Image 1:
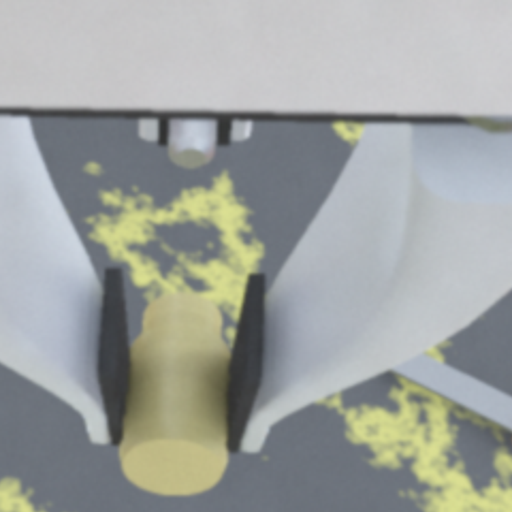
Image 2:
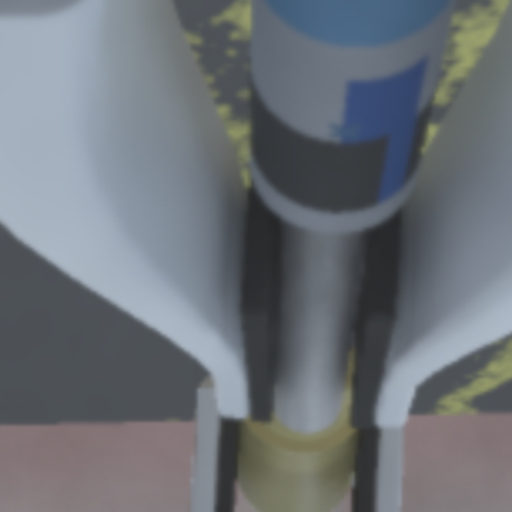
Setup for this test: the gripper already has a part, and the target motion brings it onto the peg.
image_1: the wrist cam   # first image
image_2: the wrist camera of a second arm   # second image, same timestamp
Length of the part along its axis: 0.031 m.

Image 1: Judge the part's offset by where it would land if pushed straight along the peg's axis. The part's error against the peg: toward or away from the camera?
Away
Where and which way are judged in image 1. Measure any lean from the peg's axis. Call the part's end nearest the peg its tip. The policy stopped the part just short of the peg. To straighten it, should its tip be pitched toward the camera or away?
Its tip should be pitched toward the camera.
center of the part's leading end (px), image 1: (182, 318)
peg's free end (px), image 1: (190, 158)
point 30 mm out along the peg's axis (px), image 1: (182, 313)
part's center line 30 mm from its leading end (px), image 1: (172, 465)
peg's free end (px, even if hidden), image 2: (306, 404)
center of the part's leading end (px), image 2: (306, 362)
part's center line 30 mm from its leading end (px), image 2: (293, 475)
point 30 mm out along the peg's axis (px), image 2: (297, 487)
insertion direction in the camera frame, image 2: [-0.04, -0.36, -0.93]
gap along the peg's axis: 22 mm
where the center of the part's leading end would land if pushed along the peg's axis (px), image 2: (313, 289)
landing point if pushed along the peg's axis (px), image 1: (188, 211)
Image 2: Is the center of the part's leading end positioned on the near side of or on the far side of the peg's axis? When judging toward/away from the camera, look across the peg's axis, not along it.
far side
